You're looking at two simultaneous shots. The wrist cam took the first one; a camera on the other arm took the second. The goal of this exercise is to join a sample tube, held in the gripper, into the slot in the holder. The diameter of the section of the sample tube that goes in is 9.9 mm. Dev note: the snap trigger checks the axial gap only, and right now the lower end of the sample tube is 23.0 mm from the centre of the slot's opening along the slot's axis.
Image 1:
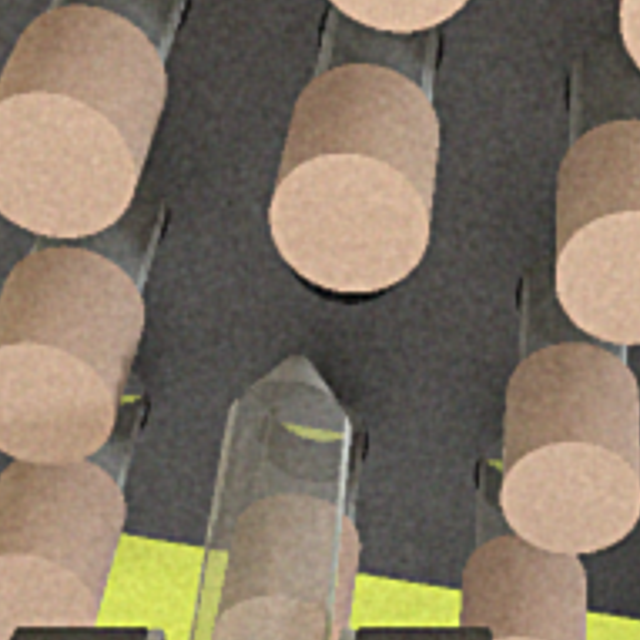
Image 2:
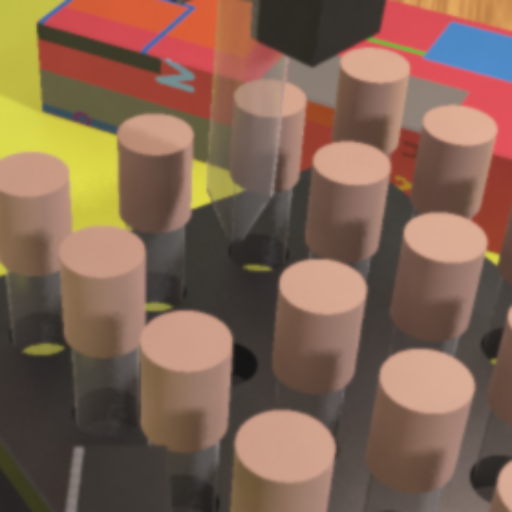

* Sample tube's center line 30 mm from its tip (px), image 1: (265, 601)
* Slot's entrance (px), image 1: (345, 254)

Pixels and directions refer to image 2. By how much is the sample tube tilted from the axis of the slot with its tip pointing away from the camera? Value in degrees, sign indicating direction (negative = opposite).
1

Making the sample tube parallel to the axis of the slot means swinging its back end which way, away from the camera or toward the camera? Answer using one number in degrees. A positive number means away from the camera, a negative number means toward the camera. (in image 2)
1
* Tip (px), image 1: (297, 368)
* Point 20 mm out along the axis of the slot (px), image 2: (229, 265)
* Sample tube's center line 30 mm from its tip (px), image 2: (251, 59)
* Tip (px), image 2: (235, 236)
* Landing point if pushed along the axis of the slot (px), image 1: (324, 227)
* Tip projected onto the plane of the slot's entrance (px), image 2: (228, 350)
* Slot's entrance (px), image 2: (224, 363)
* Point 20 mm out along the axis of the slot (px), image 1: (324, 375)
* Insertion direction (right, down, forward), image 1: [-0.01, -0.65, 0.76]
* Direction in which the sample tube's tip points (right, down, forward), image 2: [-0.06, 0.69, 0.72]

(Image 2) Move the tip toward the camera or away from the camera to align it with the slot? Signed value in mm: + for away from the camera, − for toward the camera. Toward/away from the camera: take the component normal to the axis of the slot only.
-3.3

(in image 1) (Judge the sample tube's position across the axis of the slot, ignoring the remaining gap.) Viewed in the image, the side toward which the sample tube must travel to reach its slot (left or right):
Right

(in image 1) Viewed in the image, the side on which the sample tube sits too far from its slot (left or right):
Left
